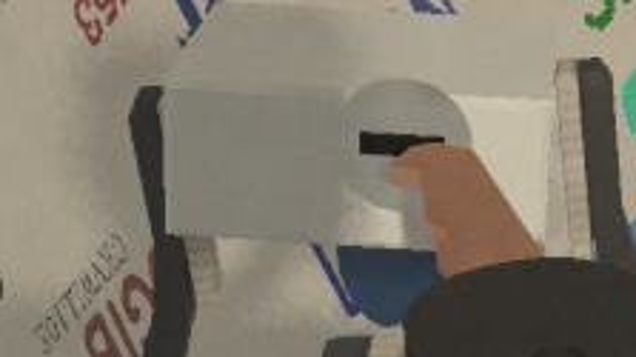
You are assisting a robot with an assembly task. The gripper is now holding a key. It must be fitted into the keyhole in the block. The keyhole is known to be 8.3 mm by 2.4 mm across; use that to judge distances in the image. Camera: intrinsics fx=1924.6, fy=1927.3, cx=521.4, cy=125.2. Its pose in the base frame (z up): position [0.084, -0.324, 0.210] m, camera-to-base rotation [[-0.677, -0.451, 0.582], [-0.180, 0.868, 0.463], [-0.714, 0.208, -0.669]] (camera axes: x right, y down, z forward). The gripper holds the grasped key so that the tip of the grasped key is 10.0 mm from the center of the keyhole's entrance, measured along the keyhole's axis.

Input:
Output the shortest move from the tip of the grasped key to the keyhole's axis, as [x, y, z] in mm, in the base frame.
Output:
[1.5, 3.2, 2.1]
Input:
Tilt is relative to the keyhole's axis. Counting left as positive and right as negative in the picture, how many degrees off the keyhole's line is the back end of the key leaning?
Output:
-19°
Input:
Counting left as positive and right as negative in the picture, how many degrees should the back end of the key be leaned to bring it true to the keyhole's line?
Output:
19°
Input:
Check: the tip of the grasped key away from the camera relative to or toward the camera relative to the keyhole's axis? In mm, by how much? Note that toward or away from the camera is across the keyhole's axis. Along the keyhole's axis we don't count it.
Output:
Toward, 3.4 mm
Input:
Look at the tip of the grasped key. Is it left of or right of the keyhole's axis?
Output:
Right
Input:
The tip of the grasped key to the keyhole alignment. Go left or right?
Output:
Left
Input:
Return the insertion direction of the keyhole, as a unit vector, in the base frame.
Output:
[0.67, 0.15, -0.72]
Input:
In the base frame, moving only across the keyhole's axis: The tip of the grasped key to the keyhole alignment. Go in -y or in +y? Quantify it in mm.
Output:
+y, 3.2 mm
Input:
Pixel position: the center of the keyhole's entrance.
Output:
(402, 145)
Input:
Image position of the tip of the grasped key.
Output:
(424, 154)
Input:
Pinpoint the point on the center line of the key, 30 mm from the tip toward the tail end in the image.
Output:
(514, 301)
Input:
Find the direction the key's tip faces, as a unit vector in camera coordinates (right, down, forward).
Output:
[-0.28, -0.37, 0.88]
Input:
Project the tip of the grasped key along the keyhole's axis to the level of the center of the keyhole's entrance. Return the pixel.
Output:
(433, 119)
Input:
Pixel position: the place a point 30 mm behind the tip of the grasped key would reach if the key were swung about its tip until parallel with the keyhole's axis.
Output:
(393, 284)
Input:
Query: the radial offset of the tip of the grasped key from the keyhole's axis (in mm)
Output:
4.1 mm
